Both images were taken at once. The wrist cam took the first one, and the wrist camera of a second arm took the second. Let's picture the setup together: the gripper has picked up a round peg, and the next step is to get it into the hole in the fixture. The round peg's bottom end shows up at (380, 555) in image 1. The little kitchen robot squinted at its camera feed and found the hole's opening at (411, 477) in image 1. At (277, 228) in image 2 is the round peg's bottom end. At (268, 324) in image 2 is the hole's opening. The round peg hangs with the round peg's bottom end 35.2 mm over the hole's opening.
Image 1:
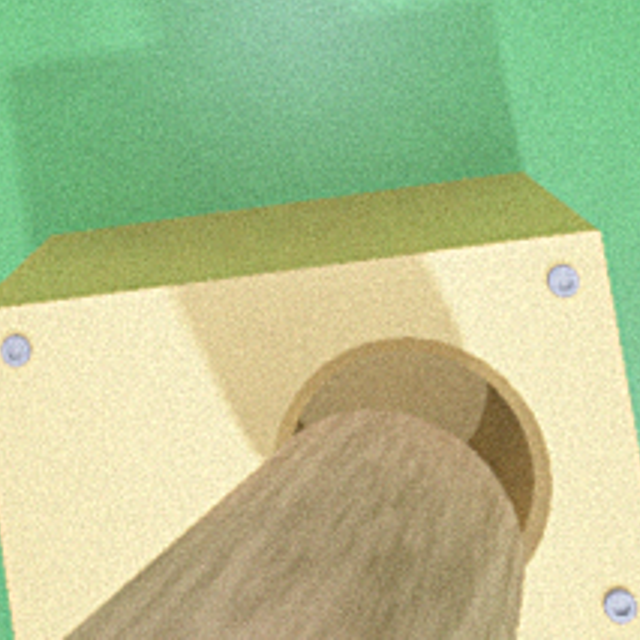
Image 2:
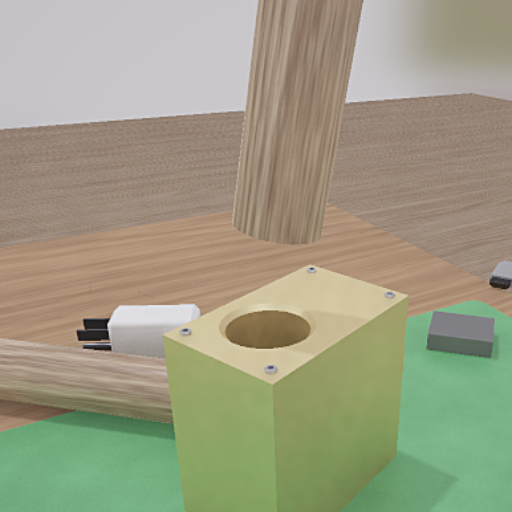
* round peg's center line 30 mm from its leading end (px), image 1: (347, 616)
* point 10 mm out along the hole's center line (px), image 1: (415, 498)
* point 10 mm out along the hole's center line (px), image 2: (267, 299)
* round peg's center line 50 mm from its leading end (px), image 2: (300, 73)
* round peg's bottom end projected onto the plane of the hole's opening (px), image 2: (279, 320)
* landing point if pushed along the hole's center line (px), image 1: (369, 473)
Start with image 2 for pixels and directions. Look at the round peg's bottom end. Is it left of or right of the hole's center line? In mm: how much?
right, 4 mm
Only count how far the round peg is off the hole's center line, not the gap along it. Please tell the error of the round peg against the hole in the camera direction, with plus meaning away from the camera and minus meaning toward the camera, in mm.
+3 mm
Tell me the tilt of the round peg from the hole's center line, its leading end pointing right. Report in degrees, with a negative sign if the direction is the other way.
-9.6
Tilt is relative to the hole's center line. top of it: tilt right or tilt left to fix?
left
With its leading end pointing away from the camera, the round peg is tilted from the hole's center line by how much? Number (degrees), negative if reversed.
-1.0
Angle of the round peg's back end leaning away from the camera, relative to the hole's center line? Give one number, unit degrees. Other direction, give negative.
1.0
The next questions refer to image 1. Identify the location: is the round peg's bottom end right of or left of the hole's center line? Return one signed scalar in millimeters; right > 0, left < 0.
-5
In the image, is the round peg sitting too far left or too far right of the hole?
Left
